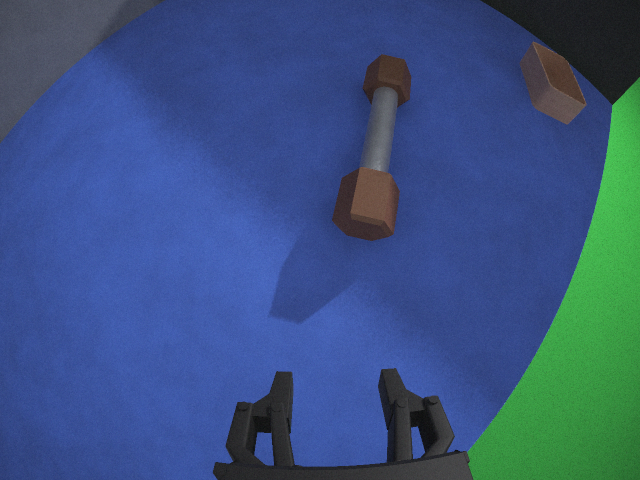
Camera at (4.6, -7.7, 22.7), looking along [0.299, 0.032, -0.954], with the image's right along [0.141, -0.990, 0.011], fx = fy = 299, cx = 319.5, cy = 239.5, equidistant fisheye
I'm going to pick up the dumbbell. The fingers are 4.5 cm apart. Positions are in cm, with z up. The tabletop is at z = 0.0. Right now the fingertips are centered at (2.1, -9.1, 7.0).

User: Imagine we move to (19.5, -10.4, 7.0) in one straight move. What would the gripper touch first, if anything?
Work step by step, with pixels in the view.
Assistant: Path of the gripper's tip: (336, 380) to (384, 112)
Height above the table: 7.0 cm to 7.0 cm
Nothing is in the way.
Answer: Nothing

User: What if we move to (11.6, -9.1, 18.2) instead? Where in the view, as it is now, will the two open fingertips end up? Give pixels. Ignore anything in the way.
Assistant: (322, 39) and (483, 58)

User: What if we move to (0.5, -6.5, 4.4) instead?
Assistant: (250, 390) and (324, 392)

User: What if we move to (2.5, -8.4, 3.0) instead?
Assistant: (287, 364) and (356, 363)

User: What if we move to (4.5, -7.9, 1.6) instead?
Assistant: (286, 332) and (351, 332)

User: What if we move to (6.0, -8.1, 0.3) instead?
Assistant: (294, 313) and (354, 312)

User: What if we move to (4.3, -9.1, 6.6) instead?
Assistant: (299, 341) and (383, 339)

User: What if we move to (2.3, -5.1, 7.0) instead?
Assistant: (219, 362) and (303, 366)

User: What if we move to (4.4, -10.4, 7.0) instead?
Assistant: (323, 342) and (407, 338)
